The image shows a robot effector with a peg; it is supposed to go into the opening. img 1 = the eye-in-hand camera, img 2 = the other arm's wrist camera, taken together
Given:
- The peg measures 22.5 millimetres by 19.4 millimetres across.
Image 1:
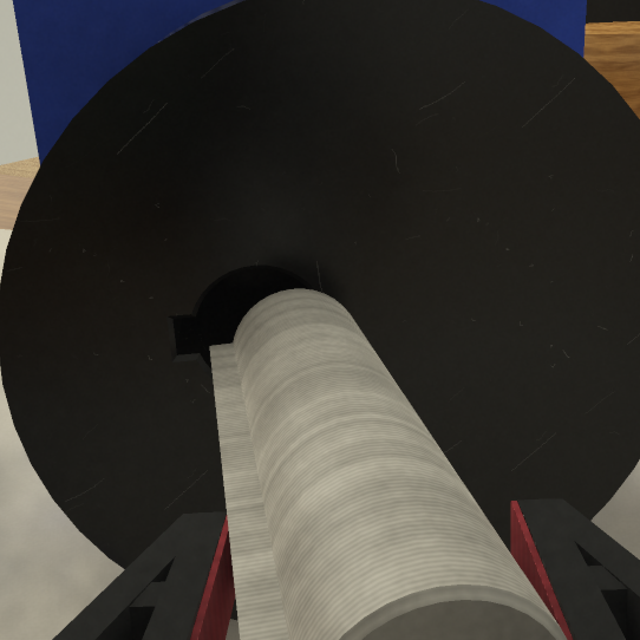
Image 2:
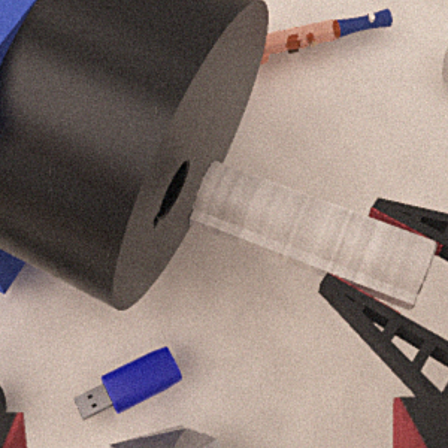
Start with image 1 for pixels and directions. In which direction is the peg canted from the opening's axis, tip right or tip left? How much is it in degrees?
Left, 3.5°
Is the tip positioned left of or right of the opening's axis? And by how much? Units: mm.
Right, 5 mm
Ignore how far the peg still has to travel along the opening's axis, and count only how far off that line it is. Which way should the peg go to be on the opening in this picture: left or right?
left
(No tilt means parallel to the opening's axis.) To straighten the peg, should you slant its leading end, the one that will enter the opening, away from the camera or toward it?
toward
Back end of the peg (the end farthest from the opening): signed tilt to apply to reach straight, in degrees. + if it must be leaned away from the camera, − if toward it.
3.7°
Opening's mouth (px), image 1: (259, 331)
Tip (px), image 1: (296, 349)
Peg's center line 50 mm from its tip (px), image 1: (368, 528)
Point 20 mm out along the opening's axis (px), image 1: (265, 387)
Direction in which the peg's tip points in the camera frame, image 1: [-0.18, -0.26, 0.95]
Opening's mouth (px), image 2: (174, 190)
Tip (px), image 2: (203, 188)
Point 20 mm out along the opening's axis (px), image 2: (229, 216)
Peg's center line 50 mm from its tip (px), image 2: (351, 243)
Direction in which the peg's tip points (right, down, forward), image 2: [-0.91, -0.35, 0.24]
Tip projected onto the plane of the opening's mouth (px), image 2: (181, 177)
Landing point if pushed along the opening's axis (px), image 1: (292, 328)
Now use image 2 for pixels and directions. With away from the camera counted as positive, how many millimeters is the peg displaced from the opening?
2 mm
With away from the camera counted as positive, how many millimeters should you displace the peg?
-2 mm
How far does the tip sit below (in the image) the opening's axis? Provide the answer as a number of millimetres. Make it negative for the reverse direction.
-5
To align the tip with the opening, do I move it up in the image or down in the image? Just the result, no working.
Down
